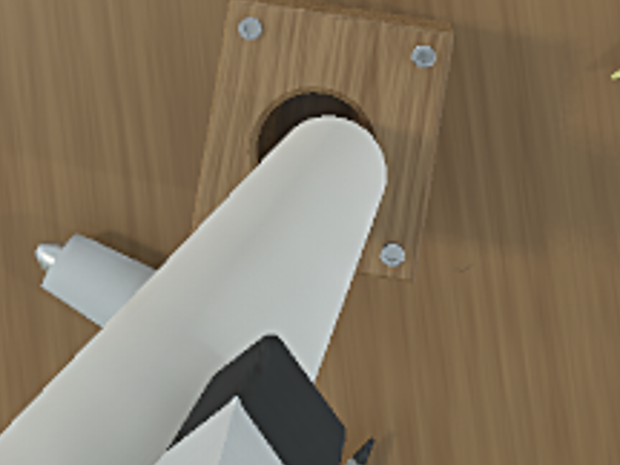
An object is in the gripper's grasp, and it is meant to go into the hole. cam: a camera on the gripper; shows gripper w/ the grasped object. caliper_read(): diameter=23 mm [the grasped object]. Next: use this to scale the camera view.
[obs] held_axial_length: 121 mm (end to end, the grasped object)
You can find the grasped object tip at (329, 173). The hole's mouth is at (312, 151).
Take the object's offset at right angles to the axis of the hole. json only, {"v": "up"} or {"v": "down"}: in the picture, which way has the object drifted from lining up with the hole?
{"v": "down"}
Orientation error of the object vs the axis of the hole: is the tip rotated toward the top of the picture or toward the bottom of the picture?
up
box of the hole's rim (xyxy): [255, 93, 370, 208]
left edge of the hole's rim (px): (255, 150)
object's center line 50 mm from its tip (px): (270, 267)
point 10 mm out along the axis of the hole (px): (306, 161)
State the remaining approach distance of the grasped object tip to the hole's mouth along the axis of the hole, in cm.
Unclear from nearly end-on: about 0 to 1.5 cm. A look from the side would help.
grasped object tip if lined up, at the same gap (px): (311, 152)
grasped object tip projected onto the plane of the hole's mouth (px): (330, 171)
